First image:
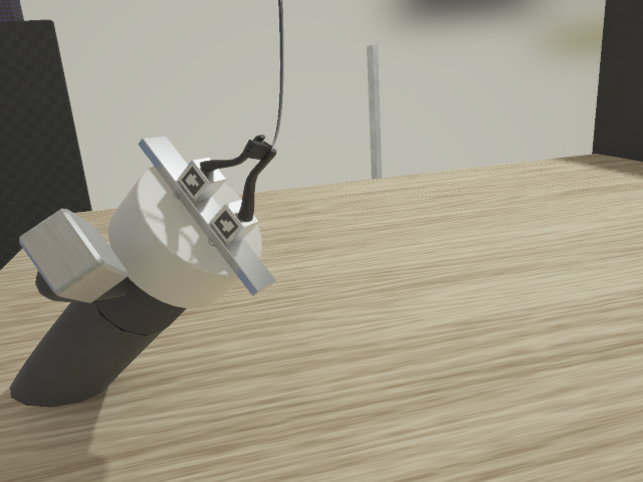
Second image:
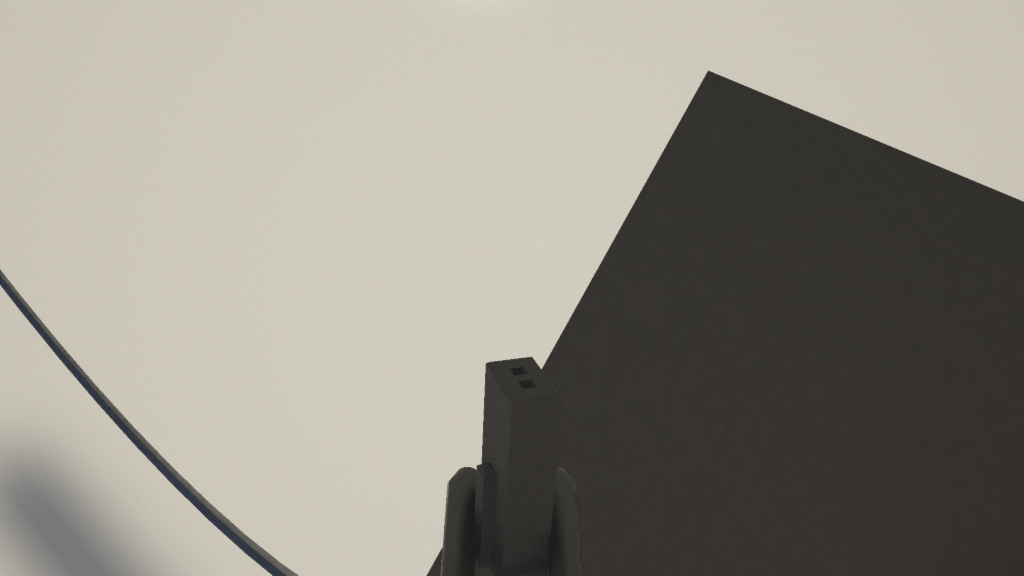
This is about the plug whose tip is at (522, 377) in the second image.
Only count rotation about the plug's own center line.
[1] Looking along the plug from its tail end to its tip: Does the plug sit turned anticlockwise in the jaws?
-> no
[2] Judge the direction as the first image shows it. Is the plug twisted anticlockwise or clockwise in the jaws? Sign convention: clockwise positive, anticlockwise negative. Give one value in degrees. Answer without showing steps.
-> -19
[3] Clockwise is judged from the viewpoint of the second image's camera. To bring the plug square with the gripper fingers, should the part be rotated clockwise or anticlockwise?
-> clockwise
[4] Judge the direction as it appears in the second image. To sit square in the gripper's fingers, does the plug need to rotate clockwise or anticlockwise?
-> clockwise
